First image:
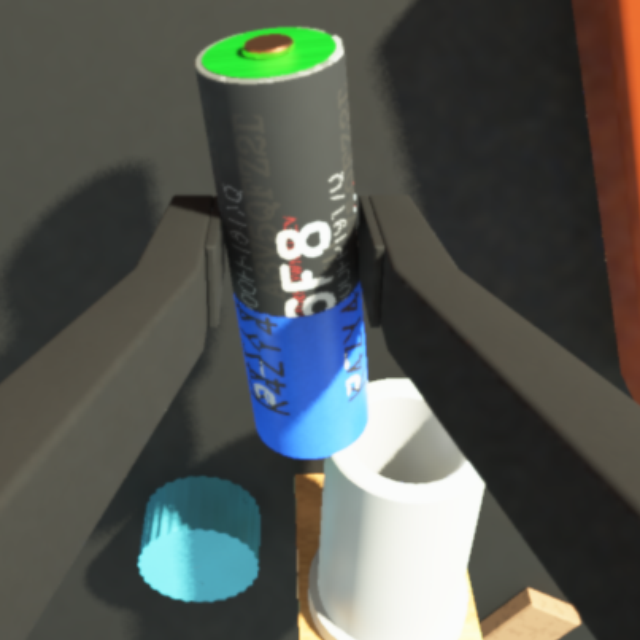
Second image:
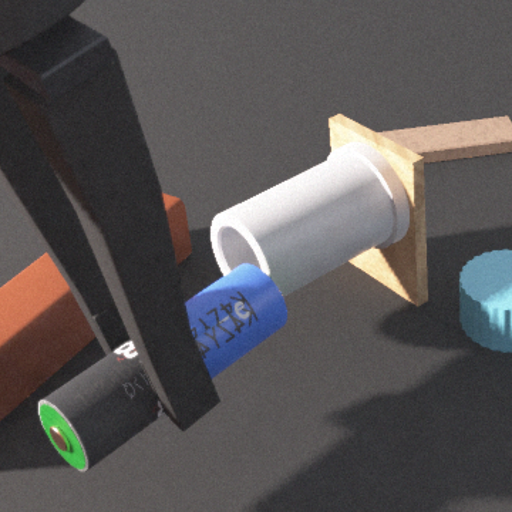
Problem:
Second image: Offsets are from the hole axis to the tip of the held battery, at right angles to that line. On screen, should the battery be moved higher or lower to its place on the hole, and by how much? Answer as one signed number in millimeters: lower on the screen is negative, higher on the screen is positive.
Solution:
+11.6 mm
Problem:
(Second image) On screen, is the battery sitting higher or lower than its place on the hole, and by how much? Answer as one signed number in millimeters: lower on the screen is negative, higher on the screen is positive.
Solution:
-11.6 mm
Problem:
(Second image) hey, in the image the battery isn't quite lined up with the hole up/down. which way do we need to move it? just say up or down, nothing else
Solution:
up
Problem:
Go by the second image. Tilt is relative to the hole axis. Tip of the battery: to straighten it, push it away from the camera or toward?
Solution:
Toward
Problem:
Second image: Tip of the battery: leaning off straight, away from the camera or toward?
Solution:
Away
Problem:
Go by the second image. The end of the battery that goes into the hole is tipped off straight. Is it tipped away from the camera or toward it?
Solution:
away
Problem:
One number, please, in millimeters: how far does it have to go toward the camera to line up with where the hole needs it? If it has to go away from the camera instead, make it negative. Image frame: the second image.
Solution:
-13.9 mm
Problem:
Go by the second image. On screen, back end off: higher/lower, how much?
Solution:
Lower, 6°
